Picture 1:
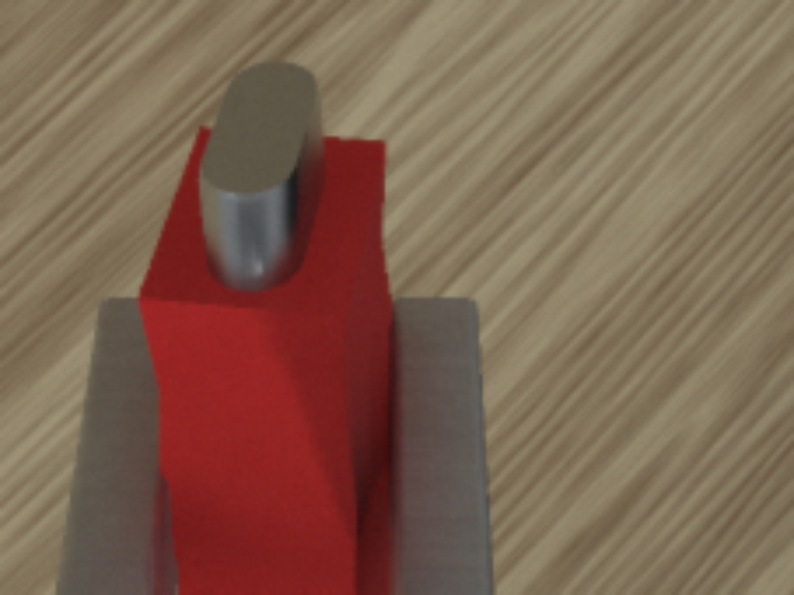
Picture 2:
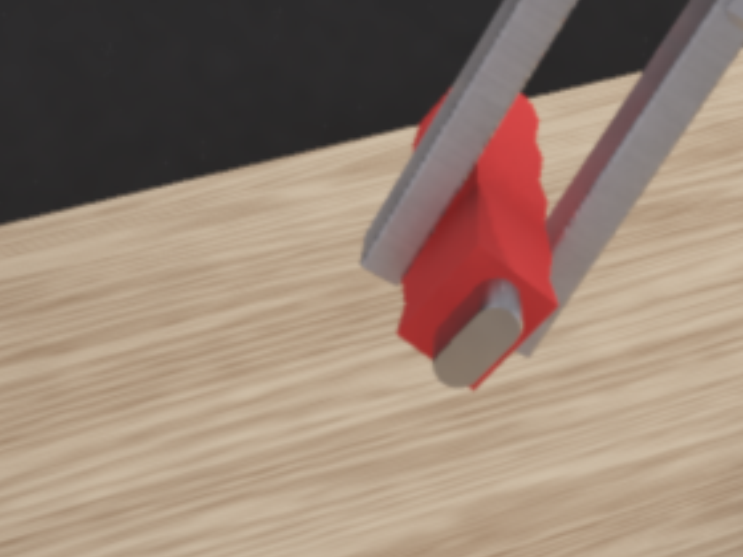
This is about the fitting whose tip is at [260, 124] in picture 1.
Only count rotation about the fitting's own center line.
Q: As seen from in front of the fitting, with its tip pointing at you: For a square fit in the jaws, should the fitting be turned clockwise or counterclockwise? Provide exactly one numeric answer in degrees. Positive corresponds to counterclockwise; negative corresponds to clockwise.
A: 9
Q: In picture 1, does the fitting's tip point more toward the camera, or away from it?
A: toward
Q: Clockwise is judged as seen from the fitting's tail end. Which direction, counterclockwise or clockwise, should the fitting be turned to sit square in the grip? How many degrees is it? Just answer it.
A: 9° clockwise
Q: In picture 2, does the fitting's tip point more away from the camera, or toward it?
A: toward
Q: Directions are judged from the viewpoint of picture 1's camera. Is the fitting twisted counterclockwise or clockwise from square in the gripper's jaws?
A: clockwise
